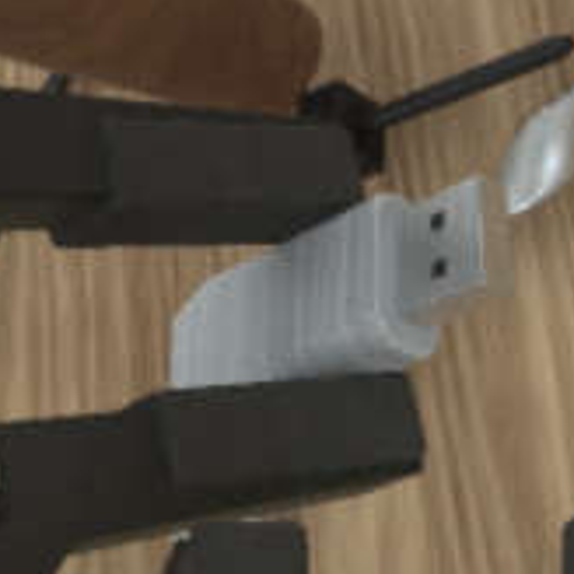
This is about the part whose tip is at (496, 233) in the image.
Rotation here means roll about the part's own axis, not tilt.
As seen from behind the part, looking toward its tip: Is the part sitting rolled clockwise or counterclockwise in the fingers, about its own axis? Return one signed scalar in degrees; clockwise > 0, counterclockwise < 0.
-18
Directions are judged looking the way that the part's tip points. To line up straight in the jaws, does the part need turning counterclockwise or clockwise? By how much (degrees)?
Clockwise, 18 deg
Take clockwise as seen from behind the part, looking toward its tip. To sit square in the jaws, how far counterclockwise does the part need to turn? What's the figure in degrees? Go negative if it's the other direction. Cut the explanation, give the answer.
-18
